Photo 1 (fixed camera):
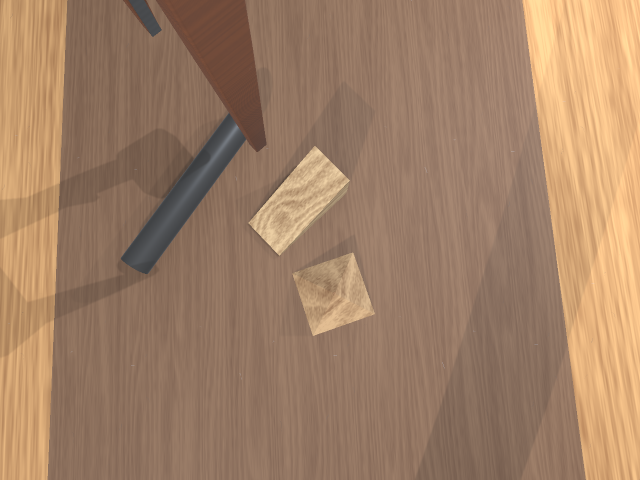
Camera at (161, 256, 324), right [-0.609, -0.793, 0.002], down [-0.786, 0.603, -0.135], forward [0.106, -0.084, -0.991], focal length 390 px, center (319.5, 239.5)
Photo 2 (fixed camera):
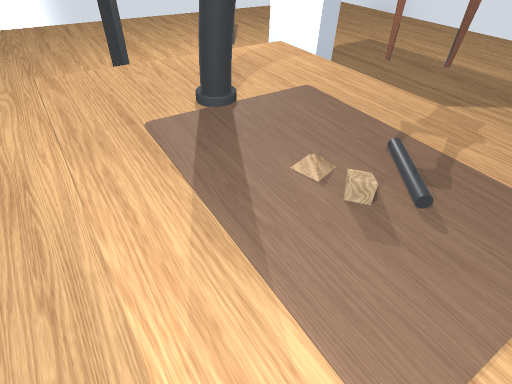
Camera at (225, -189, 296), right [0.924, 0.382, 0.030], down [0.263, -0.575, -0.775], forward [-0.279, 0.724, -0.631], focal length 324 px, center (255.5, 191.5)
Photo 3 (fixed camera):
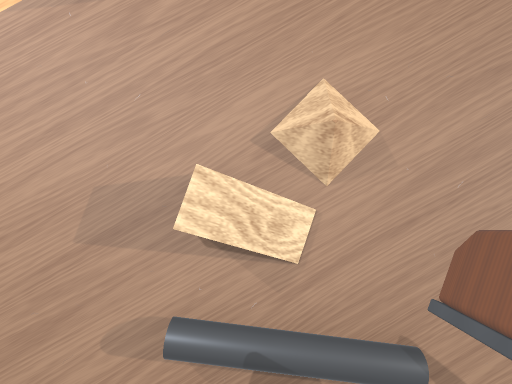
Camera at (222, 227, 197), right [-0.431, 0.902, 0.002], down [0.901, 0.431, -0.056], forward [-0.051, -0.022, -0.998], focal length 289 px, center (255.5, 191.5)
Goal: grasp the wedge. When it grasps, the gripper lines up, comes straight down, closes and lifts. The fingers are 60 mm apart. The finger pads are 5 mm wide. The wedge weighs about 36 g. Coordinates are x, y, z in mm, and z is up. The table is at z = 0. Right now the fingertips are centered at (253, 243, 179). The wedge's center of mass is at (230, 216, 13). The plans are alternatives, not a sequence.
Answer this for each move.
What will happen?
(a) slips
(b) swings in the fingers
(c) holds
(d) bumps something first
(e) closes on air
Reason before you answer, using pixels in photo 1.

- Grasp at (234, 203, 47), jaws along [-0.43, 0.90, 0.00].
Open fingertips: (297, 205) and (334, 135)
Their height above the table: 47 mm
Way in: clear.
Between the pads: nothing. They close 9 mm short of it.
Answer: e

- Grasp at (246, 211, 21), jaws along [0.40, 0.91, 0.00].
Open fingertips: (263, 182) and (336, 165)
Their height above the table: 21 mm
Way in: clear.
The fingers overlap it by 17 mm from their tips.
They meet a corner or a slope.
That's too steep for friction to hold.
Answer: a

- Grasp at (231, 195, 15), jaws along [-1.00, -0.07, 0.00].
Open fingertips: (302, 152) and (351, 205)
Their height above the table: 15 mm
Way in: clear.
The fingers overlap it by 22 mm from their tips.
Width at the pads: 37 mm
Once gripped, the pads press on it head-on.
Weight: about 36 g
Center of mass: (306, 195), 21 mm horizontally from the middle of where it's gripped
The pads can hold that.
Answer: c

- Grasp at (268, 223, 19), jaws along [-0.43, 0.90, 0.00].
Open fingertips: (254, 194) and (288, 130)
Their height above the table: 19 mm
Way in: clear.
Between the pads: nothing. They close 13 mm to the side of it.
Answer: e

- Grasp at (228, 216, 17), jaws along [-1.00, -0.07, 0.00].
Open fingertips: (284, 169) and (333, 223)
Their height above the table: 17 mm
Way in: clear.
The fingers overlap it by 10 mm from their tips.
Width at the pads: 37 mm
Once gripped, the pads press on it head-on.
Weight: about 36 g
Center of mass: (306, 195), 1 mm horizontally from the middle of where it's gripped
The pads can hold that.
Answer: c
